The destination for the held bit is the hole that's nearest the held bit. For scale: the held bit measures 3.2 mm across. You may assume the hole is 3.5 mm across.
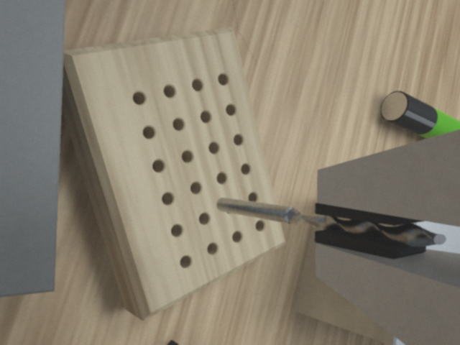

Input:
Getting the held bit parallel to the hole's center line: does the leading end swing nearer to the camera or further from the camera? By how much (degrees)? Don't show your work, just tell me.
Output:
1° further
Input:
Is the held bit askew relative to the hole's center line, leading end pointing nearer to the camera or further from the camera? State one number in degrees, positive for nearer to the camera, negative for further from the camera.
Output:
1
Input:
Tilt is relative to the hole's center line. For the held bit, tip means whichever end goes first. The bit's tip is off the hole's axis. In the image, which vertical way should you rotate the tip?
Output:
Down
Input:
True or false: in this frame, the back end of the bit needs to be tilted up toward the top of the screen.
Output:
True
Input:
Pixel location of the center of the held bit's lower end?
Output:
(221, 204)
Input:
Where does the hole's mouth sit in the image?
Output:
(168, 198)
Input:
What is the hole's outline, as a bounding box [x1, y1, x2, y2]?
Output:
[162, 192, 173, 205]
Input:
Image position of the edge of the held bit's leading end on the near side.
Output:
(215, 203)
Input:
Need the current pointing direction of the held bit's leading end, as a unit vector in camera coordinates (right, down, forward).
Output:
[-0.59, -0.03, 0.81]
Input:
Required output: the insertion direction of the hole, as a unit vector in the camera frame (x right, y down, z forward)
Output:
[-0.57, 0.01, 0.82]
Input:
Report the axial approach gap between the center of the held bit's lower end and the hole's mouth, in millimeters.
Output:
26
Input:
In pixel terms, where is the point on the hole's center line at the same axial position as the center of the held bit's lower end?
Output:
(219, 203)
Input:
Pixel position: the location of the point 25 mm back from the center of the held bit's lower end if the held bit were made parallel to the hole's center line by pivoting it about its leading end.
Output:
(298, 210)
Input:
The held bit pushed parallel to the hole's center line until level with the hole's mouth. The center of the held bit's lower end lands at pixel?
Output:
(169, 200)
